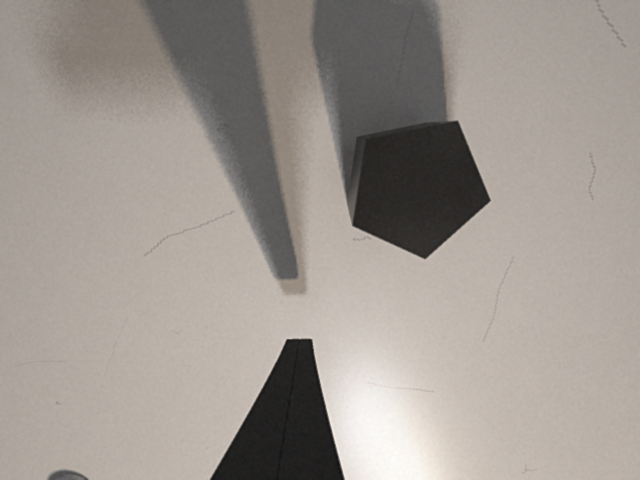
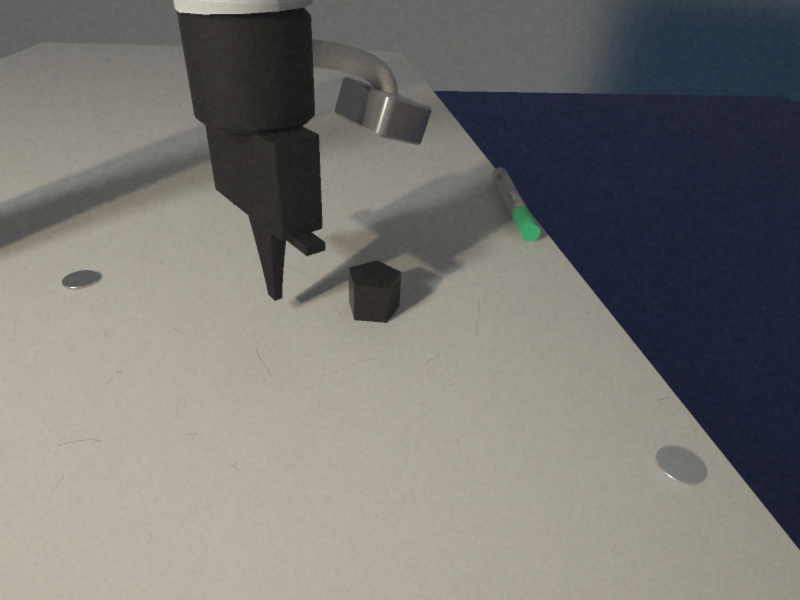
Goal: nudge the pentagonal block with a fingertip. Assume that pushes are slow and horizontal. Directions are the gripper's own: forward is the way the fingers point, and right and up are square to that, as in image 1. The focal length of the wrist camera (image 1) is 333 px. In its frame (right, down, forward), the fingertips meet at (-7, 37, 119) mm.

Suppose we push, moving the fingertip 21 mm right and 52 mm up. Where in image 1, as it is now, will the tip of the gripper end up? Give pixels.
(362, 198)

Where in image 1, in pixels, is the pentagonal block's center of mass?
(405, 183)

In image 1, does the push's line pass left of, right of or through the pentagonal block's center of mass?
Left of it

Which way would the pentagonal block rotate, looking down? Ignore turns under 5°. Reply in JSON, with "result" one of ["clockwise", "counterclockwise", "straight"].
{"result": "clockwise"}
